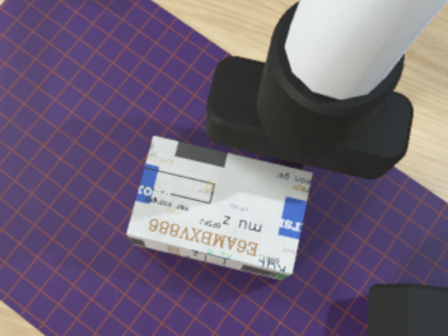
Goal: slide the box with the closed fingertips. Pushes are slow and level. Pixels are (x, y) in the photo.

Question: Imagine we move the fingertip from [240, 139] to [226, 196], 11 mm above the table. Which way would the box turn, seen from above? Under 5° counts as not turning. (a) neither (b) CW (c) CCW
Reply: a
